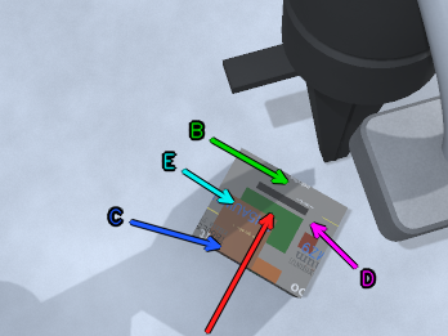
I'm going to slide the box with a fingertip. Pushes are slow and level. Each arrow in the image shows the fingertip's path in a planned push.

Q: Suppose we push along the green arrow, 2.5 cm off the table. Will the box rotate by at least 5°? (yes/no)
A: yes
